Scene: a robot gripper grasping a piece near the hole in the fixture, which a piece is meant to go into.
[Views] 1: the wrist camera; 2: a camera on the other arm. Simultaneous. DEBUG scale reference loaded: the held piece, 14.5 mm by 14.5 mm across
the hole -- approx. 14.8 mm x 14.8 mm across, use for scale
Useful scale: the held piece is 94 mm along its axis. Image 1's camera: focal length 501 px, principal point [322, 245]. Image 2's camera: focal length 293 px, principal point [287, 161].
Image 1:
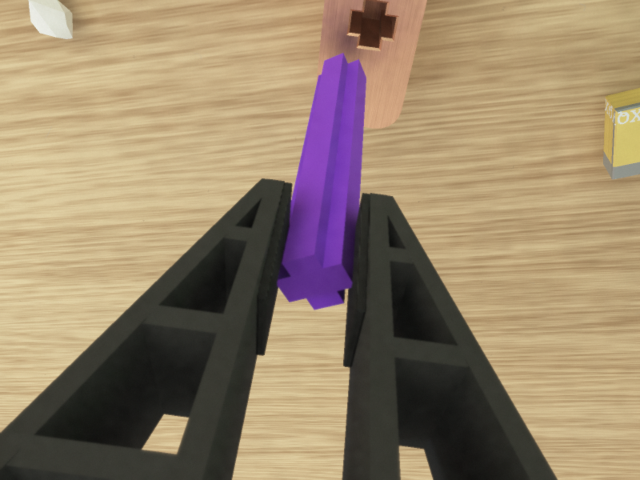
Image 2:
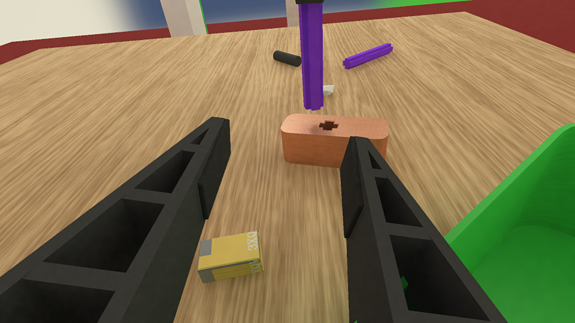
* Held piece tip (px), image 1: [342, 76]
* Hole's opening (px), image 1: [372, 25]
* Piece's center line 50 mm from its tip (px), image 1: [331, 159]
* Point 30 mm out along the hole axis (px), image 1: [370, 63]
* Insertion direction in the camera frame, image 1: [0.09, -0.68, 0.73]
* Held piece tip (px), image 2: [313, 106]
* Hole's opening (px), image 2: [328, 125]
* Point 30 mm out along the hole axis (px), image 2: [328, 89]
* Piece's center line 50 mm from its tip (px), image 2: [311, 42]
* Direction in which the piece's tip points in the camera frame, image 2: [0.08, 0.80, 0.59]
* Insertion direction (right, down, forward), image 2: [0.09, 0.80, 0.59]
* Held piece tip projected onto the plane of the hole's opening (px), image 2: [313, 119]
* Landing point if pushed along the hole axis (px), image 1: [344, 61]
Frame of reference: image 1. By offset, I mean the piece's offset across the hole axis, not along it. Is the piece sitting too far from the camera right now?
Yes
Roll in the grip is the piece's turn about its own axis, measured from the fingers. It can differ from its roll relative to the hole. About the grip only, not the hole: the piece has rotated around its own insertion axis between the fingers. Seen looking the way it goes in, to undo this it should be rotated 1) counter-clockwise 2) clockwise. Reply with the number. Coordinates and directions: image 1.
2
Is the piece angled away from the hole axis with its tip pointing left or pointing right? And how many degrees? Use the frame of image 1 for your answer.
0.0°
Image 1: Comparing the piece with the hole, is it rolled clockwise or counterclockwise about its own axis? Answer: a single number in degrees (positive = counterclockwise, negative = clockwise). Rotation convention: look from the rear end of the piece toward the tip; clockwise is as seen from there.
+30.3
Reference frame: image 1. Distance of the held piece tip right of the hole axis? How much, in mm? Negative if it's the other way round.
-8
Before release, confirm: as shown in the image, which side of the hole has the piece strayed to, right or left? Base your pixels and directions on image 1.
Left
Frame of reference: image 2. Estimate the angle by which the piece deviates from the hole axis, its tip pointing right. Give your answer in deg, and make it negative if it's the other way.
-0.3
